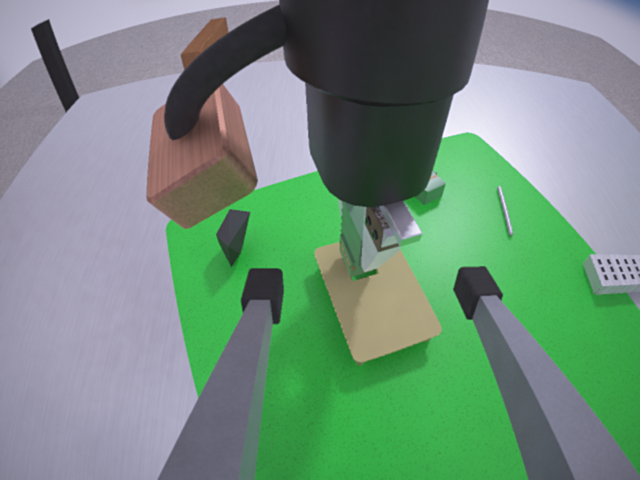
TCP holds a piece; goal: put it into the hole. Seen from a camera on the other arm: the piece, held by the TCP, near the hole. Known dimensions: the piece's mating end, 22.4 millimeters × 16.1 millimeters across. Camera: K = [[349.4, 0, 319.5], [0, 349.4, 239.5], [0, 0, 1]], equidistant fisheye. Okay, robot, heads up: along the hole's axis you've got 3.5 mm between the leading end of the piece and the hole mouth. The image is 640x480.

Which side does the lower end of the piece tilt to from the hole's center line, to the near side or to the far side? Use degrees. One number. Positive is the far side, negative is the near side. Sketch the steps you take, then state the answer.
If it were straight, the piece would be seen about 36° from end-on
It's seen about 31° from end-on
Its upper end leans 36 - 31 = 5° to the near side, so its lower end points to the far side
So: 5

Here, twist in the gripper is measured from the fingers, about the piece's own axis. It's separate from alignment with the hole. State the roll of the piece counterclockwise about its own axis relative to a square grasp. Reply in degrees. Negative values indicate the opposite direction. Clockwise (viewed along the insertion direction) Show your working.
Across its lower end, its midline runs from [345, 263] to [366, 257]
Square in the fingers, that would run from [345, 263] to [366, 257]
So it's rolled about 0°
So: 0

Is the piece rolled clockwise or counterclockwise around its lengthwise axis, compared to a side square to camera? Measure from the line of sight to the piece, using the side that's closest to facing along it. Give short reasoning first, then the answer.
Across its lower end, its midline runs from [345, 263] to [366, 257]
Square to the camera, that would run from [344, 259] to [367, 262]
So it's rolled about 27° counterclockwise
So: Counterclockwise
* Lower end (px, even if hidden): [355, 260]
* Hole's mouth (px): [359, 262]
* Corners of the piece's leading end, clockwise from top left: [340, 250], [360, 245], [372, 270], [350, 277]
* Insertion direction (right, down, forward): [0.03, 0.63, 0.78]
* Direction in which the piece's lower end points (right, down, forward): [0.02, 0.56, 0.83]
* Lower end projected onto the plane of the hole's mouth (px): [355, 263]
